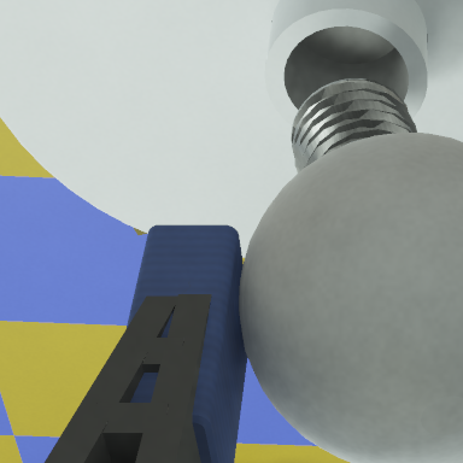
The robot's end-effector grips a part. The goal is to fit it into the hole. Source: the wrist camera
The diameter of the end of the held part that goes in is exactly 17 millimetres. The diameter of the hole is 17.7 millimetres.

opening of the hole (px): (346, 80)
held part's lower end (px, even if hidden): (350, 131)
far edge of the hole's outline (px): (343, 130)
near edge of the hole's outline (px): (349, 26)
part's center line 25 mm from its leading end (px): (385, 234)
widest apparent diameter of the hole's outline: 125 px
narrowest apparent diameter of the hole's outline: 104 px
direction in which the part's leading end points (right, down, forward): [-0.20, -0.62, 0.76]
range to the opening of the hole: 16.7 cm
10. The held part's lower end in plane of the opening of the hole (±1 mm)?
no
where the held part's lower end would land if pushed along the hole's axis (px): (353, 86)
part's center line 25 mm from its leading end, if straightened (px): (343, 259)
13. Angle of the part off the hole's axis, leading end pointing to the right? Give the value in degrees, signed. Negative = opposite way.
-11.1
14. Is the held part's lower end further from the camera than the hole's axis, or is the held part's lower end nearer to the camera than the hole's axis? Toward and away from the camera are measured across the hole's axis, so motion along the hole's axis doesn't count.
further
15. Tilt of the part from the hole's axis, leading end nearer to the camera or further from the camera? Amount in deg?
8.9° further
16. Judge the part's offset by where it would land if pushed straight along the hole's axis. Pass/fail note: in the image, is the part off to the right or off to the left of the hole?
Off to the right
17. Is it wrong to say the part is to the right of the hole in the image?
No
